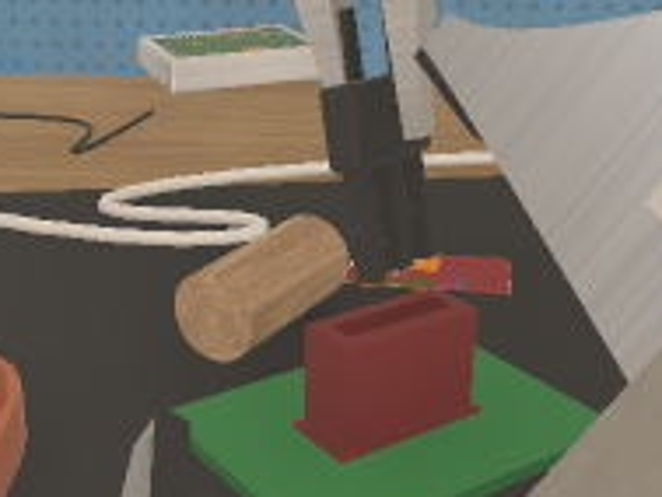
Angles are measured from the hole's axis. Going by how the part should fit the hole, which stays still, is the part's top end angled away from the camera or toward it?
The top end is angled 11 degrees away from the camera.

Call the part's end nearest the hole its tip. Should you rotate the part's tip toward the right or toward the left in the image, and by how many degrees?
Toward the left, 10°

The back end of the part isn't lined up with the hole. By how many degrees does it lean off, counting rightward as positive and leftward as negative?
-10°

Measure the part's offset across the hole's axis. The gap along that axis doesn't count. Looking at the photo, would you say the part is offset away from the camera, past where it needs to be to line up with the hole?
Yes
